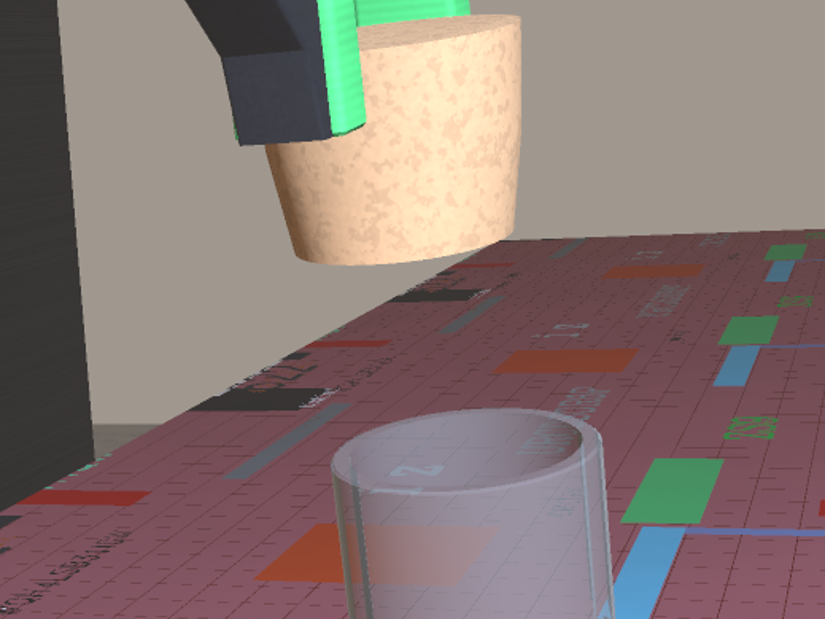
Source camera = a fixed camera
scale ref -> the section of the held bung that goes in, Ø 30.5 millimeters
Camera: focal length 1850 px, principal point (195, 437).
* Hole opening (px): (464, 447)
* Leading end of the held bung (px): (403, 239)
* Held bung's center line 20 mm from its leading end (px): (386, 73)
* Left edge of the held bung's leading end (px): (294, 251)
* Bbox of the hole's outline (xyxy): [349, 412, 582, 486]
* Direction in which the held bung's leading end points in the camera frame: [0.13, 0.95, 0.28]
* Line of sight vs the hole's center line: 72°
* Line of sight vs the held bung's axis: 79°
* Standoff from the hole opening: 31.6 mm
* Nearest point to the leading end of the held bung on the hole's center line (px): (441, 213)
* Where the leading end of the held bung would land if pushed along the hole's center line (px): (428, 485)

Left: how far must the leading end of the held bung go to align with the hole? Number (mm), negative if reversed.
-5.1

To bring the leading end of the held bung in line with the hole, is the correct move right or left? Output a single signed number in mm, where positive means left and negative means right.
-5.1

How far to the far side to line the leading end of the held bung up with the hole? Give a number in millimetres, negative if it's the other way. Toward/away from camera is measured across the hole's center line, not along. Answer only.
+14.5

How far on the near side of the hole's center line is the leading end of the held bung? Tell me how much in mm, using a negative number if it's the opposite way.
+14.5

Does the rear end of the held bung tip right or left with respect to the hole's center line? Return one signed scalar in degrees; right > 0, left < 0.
0
